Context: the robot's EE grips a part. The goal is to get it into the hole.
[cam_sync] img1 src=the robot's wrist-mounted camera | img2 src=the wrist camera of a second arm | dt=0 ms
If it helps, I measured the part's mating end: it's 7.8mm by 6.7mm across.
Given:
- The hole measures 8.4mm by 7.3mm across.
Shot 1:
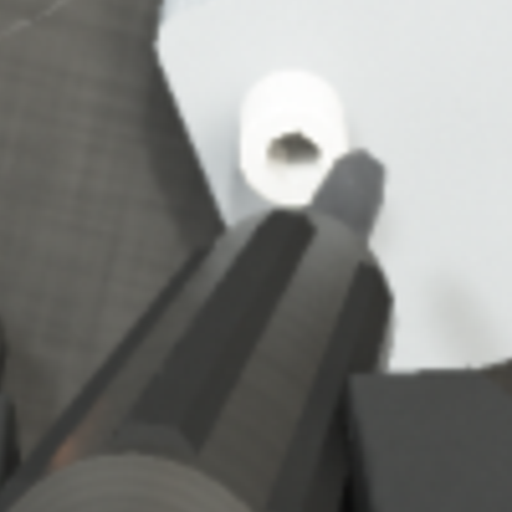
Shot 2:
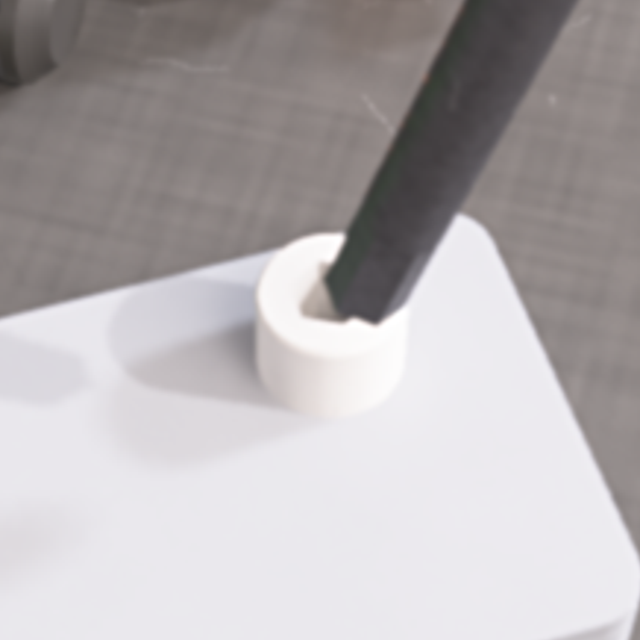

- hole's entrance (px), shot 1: (293, 157)
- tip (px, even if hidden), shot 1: (359, 178)
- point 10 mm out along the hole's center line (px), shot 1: (294, 197)
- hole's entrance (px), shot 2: (331, 292)
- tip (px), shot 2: (360, 299)
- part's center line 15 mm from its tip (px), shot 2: (425, 178)
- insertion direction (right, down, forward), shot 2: [0.05, 0.53, 0.85]
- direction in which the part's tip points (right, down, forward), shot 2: [-0.29, 0.59, 0.75]
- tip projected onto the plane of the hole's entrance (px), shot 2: (357, 365)
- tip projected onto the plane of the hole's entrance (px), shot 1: (355, 139)
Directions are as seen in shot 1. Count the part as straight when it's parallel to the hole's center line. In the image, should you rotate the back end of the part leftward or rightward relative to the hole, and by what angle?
Rightward, 6°
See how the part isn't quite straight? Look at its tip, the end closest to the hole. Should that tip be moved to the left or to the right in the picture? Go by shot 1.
Left
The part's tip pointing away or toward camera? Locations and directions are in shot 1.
away
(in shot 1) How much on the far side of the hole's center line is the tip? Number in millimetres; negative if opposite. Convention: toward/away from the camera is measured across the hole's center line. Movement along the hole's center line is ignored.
-2.3
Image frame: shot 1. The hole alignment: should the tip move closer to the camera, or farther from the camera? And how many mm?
2.3 mm farther
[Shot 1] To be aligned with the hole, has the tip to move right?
no
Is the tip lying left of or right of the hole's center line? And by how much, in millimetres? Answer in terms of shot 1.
8.4 mm right
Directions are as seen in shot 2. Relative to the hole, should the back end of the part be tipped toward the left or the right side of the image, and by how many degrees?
Toward the left side, 19 degrees
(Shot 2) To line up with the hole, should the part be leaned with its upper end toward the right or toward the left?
Its upper end should be leaned toward the left.
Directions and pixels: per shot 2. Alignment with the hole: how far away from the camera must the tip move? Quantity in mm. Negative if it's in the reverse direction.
8.3
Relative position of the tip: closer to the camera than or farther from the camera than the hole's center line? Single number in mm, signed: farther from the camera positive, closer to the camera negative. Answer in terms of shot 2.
-8.3
